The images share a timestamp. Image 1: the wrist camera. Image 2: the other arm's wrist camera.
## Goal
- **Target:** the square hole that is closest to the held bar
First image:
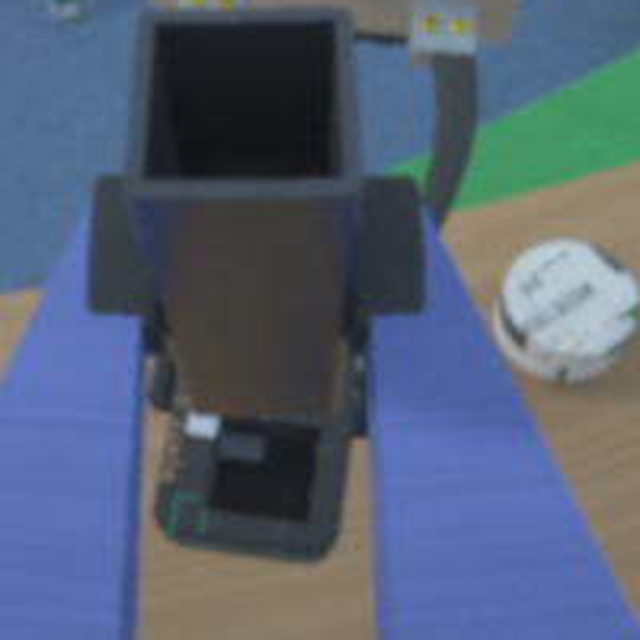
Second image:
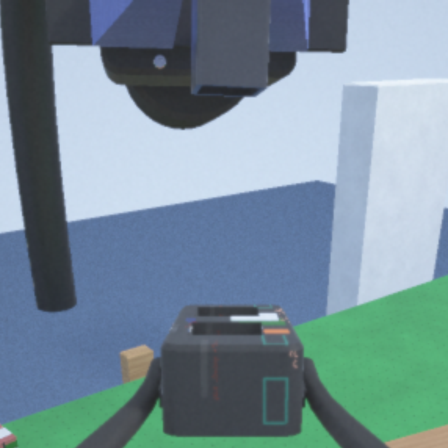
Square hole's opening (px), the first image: [262, 467]
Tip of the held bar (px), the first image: [263, 350]
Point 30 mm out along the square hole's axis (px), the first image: [261, 437]
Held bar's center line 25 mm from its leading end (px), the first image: [258, 283]
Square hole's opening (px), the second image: [227, 311]
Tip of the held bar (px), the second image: [227, 91]
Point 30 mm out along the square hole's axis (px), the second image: [227, 216]
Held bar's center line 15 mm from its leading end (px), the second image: [229, 34]
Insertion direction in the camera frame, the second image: [0.00, 0.97, 0.24]
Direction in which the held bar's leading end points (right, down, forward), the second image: [-0.03, 0.96, 0.28]
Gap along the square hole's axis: 66 mm
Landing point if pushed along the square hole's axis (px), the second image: [228, 313]
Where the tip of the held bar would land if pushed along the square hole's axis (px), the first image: [265, 442]
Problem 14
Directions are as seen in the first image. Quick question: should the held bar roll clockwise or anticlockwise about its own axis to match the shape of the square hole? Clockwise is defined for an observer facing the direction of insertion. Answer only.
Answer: Clockwise
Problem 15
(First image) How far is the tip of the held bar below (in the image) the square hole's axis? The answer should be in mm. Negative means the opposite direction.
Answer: -5
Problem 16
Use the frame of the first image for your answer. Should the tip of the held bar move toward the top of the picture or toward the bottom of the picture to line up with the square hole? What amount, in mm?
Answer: 5 mm down
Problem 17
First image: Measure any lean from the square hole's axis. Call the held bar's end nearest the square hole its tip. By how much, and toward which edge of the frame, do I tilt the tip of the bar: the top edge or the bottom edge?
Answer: 3° toward the top edge
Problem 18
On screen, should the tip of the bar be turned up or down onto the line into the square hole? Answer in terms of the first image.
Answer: up
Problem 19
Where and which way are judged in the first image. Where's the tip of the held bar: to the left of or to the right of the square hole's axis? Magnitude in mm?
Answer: 1 mm right
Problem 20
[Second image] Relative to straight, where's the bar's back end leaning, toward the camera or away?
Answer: It's leaning toward the camera.
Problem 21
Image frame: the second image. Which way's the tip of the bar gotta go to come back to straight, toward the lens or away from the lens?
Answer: Toward
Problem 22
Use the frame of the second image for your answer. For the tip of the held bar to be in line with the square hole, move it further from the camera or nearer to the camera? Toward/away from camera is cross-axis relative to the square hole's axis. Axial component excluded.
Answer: Further
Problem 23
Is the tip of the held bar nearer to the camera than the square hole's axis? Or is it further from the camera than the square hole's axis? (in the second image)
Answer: Nearer
